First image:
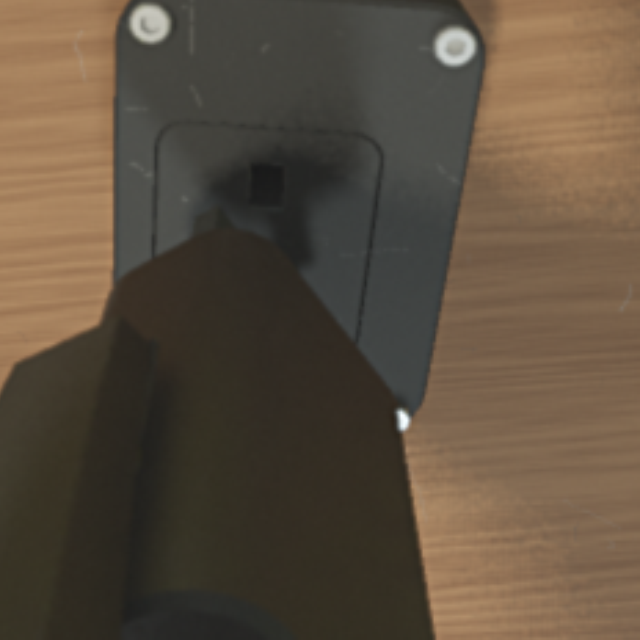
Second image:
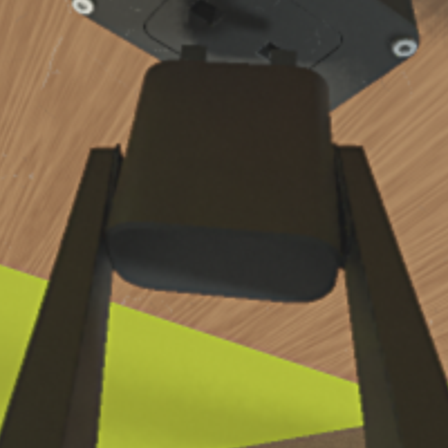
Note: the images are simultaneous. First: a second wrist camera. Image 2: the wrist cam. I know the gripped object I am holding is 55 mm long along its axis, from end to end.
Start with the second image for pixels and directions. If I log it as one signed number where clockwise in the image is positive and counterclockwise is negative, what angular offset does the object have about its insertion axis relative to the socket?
-37°
